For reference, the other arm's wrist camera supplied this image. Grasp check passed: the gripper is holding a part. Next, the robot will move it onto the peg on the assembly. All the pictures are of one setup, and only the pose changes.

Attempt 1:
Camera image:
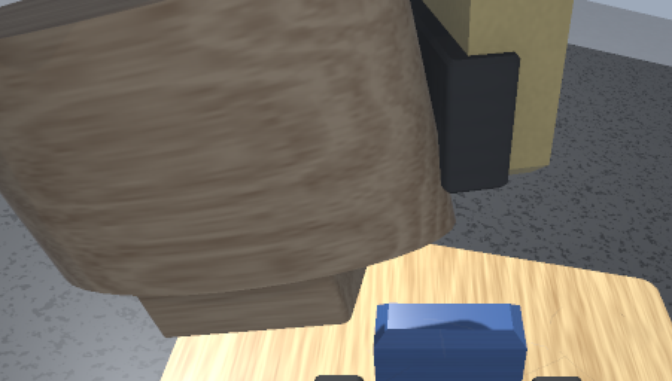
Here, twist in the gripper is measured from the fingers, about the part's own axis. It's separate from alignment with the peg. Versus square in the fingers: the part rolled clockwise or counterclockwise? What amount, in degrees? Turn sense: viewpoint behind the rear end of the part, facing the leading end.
clockwise, 21 degrees
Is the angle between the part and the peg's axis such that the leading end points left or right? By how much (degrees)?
right, 12 degrees
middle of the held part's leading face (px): (269, 294)

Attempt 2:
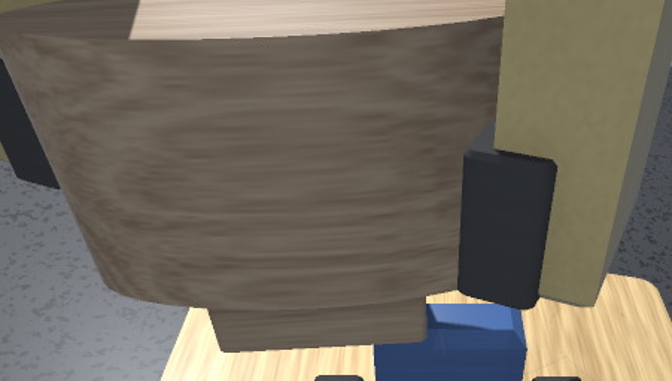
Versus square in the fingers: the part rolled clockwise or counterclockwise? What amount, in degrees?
counterclockwise, 28 degrees
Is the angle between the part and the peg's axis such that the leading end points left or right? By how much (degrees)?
right, 1 degree
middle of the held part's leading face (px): (326, 311)
